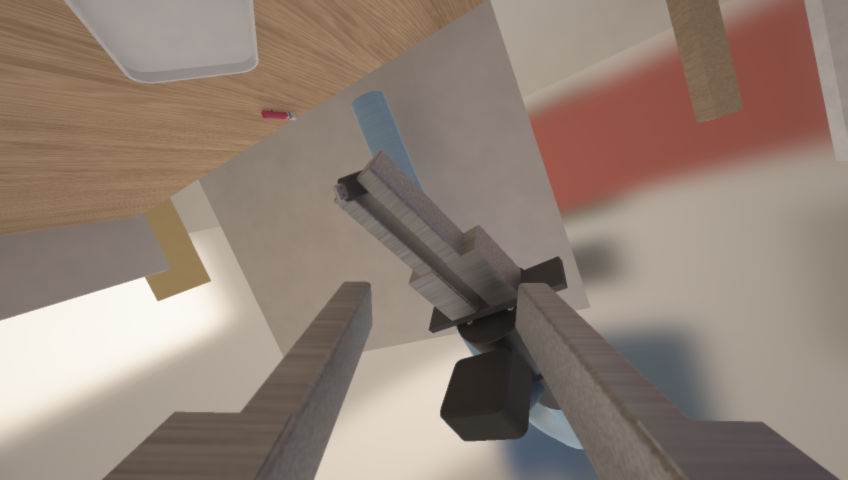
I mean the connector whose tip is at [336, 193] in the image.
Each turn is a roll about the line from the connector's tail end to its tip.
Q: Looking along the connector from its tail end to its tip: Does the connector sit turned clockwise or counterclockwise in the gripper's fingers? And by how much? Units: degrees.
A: Counterclockwise, 21°
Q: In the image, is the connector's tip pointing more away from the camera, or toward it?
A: Toward
